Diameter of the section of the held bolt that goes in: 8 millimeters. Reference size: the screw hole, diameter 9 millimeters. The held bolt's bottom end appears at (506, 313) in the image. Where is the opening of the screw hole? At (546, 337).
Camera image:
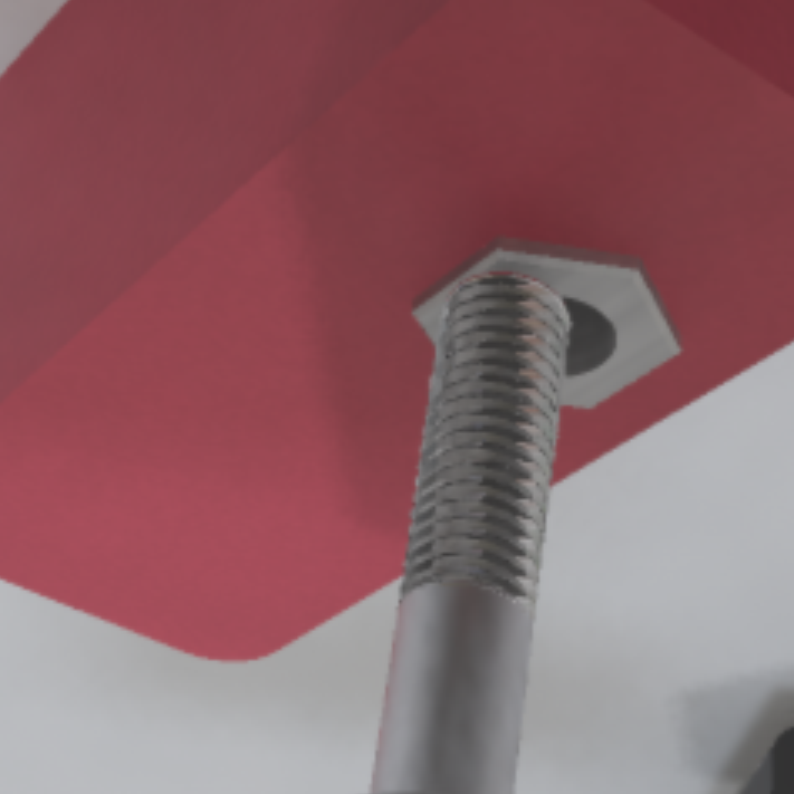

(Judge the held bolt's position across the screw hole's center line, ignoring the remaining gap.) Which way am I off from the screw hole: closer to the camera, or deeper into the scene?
Closer to the camera.

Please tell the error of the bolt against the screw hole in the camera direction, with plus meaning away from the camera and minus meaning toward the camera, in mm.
-6 mm

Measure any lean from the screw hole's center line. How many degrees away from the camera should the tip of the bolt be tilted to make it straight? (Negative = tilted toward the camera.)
-6.7°

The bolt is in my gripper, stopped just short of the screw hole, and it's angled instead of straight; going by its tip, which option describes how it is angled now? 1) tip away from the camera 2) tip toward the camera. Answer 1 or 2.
1

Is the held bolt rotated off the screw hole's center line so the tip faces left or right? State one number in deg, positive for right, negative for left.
2.0

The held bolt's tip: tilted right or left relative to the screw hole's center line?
right

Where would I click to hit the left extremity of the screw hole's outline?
(476, 332)

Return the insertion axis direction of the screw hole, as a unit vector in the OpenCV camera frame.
[0.08, -0.93, 0.37]

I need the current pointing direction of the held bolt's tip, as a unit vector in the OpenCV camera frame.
[0.12, -0.87, 0.47]

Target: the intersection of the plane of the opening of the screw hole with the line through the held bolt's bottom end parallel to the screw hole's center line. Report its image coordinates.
(509, 279)

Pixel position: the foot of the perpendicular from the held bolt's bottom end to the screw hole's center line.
(543, 371)
